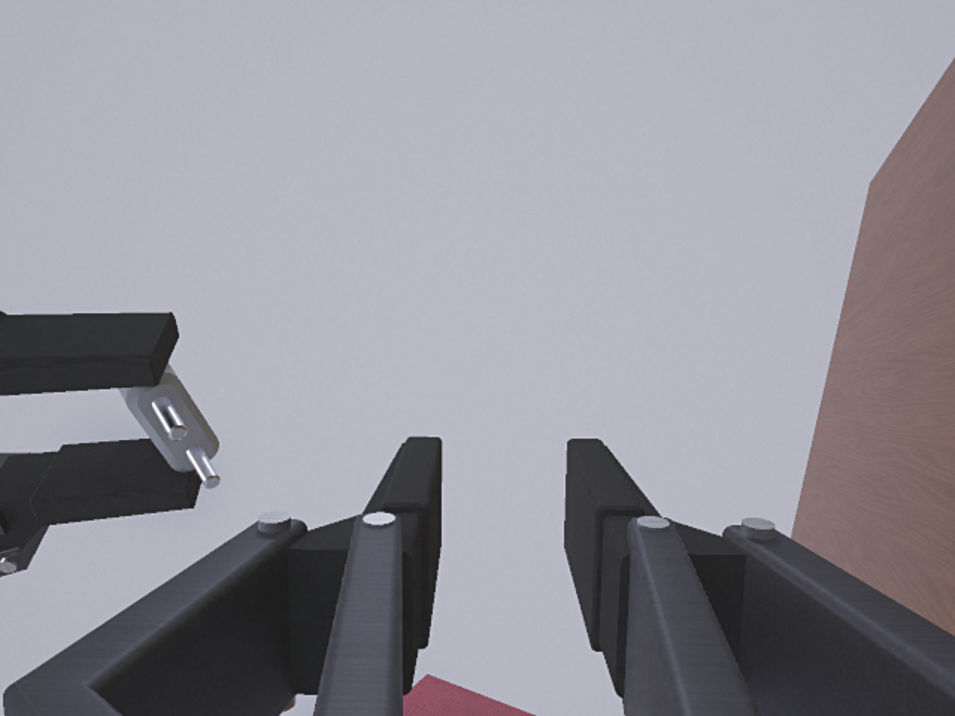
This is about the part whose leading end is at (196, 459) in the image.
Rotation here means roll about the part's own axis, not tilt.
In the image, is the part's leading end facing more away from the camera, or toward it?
toward

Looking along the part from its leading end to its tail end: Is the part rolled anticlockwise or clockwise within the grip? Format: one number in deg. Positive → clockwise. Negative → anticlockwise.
-15

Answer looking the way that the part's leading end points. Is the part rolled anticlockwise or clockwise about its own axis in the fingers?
clockwise
